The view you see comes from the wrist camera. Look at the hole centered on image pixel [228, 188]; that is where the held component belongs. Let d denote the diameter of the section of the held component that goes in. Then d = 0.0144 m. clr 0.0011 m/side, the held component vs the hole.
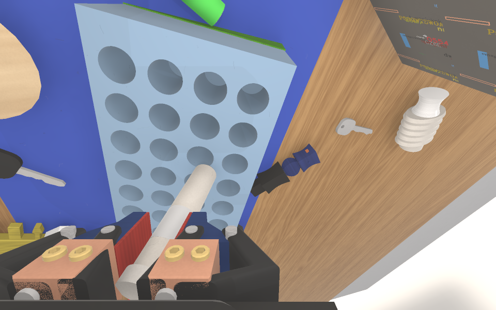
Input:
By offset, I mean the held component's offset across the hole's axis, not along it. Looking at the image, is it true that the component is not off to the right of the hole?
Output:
Yes

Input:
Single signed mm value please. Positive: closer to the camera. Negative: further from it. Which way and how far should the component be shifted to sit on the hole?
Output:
-12

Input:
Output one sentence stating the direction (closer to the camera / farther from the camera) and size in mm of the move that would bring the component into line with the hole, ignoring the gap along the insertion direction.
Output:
Move it 12 mm farther from the camera.

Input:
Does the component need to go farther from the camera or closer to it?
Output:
Farther from the camera, by 12 mm.

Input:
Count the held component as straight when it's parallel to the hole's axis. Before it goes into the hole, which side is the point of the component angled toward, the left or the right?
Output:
It's angled toward the right.

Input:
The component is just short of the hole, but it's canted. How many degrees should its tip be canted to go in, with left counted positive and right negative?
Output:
+10°
